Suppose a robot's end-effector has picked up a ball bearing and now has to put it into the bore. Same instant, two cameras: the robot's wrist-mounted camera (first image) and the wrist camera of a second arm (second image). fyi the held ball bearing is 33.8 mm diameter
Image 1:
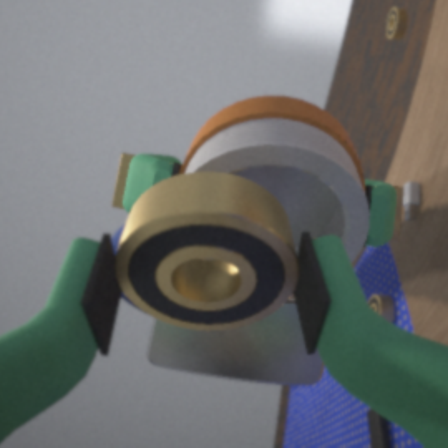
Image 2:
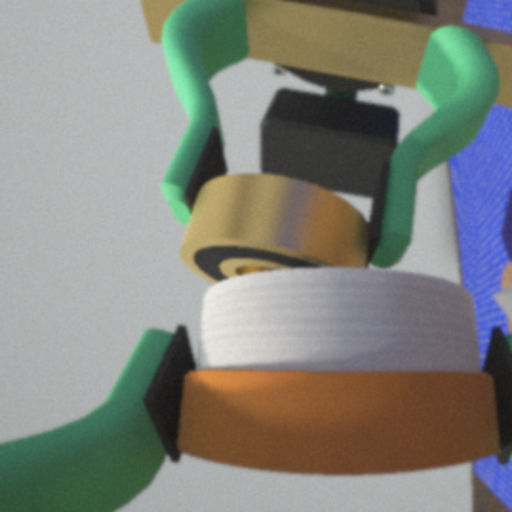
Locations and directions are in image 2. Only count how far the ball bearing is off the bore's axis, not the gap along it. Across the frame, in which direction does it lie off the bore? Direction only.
left
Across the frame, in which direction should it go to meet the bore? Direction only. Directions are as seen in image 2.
right
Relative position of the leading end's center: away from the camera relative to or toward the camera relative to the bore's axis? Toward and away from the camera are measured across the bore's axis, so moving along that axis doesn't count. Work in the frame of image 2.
away
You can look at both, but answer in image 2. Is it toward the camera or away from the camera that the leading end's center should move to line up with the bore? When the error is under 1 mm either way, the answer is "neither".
toward
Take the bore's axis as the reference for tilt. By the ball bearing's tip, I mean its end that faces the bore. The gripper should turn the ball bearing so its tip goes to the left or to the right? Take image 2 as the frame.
So the tip goes to the right.
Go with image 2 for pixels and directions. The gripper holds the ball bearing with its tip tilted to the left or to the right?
The tip is tilted to the left.
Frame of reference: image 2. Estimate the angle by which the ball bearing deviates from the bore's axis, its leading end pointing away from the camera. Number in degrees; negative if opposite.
1
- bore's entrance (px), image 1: (269, 232)
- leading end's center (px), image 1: (208, 238)
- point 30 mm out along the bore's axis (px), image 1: (261, 342)
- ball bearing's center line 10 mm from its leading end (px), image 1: (206, 272)
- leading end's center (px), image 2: (269, 279)
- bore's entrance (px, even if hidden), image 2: (339, 314)
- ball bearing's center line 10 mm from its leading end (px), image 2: (280, 231)
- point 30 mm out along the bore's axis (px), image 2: (340, 169)
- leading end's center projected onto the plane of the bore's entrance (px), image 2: (266, 314)
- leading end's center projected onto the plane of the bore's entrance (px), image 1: (213, 219)
